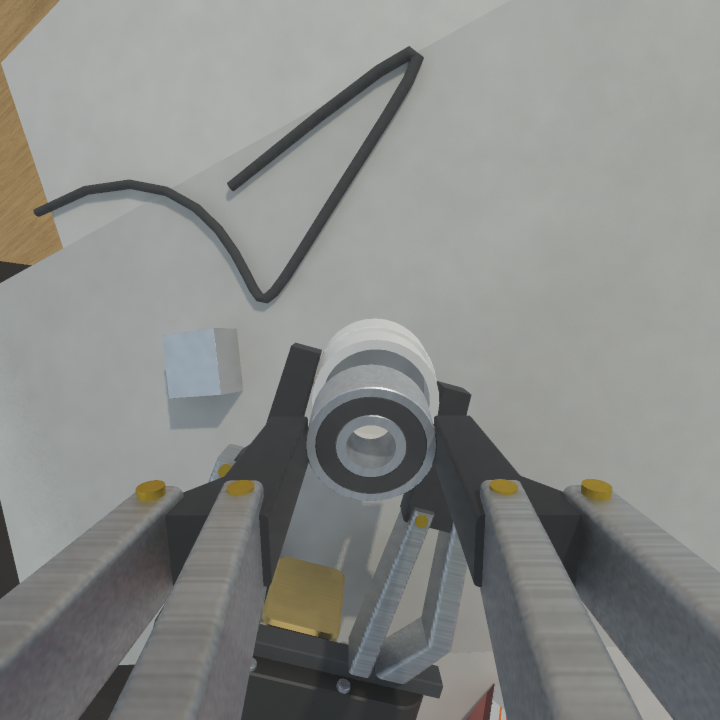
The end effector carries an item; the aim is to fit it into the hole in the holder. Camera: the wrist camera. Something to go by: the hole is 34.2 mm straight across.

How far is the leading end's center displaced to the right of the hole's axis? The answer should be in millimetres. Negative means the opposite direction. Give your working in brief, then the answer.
Leading end at [370, 419], hole at [375, 402]
Gap along the axis ≈ 15.4 mm
Pushed straight in, it lands at [370, 401]
Its miss has a component of 5.1 px to the left
Scale that way ≈ 3.17 px/mm
Offset = 5.1 / 3.17 = 1.6 mm
Answer: -1.6
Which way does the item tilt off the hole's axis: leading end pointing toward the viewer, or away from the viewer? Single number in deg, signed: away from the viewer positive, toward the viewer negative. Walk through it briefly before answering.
If it were straight, the item would be seen about 21° from end-on
It's seen about 28° from end-on
Its tail end leans 28 - 21 = 7° away from the viewer, so its leading end points toward the viewer
Answer: -7
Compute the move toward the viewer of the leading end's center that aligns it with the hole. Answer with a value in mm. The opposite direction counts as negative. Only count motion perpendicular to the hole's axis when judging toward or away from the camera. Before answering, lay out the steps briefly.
Leading end at [370, 419], hole at [375, 402]
Gap along the axis ≈ 15.4 mm
Pushed straight in, it lands at [370, 401]
Its miss has a component of 0.5 px toward the viewer
Scale that way ≈ 3.02 px/mm
Offset = 0.5 / 3.02 = 0.2 mm
Answer: -0.2
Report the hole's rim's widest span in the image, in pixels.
108 px
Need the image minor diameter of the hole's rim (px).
102 px
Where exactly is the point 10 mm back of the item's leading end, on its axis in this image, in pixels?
[370, 437]
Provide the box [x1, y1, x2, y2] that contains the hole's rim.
[321, 349, 429, 452]
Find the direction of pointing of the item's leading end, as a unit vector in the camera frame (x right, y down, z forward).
[0.01, -0.35, 0.93]
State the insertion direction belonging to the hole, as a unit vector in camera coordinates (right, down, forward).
[0.02, -0.23, 0.97]
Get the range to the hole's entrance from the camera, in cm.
14.5 cm
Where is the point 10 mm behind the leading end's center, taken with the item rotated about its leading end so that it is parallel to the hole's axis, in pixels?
[370, 433]
